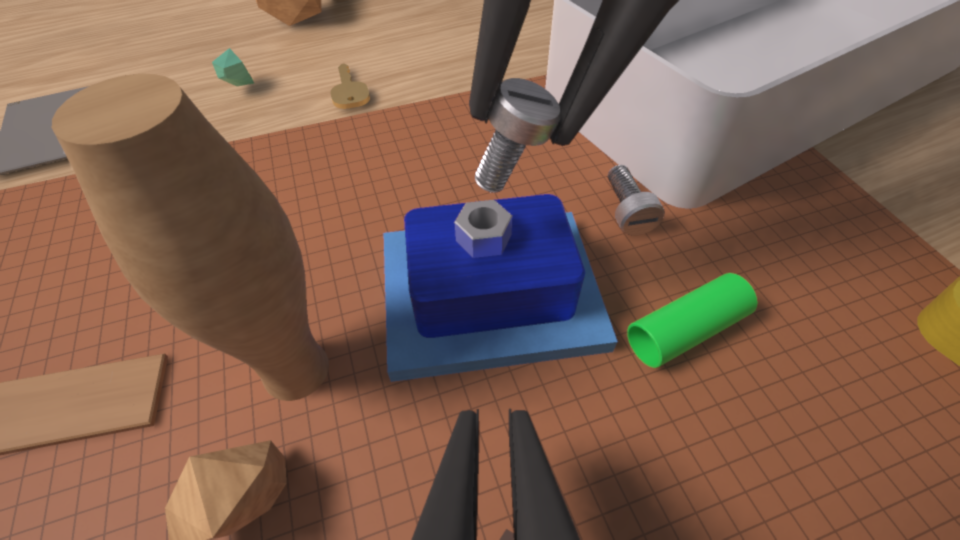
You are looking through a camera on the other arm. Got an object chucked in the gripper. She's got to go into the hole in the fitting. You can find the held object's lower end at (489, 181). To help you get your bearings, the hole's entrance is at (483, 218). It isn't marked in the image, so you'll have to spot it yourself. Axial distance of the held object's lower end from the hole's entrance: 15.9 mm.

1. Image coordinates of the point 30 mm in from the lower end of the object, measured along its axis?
(529, 101)

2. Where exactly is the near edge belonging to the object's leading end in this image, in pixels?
(489, 192)

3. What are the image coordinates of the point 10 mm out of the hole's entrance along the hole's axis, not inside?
(483, 196)

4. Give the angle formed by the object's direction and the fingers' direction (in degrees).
14.8°

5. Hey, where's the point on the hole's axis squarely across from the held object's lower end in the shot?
(483, 182)

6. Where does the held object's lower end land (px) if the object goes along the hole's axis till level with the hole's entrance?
(489, 217)

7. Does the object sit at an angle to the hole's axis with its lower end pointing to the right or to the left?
left

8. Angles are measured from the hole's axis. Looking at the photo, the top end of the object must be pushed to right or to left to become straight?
left

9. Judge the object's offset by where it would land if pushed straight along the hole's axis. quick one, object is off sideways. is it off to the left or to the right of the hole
to the right

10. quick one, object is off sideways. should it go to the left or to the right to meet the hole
to the left
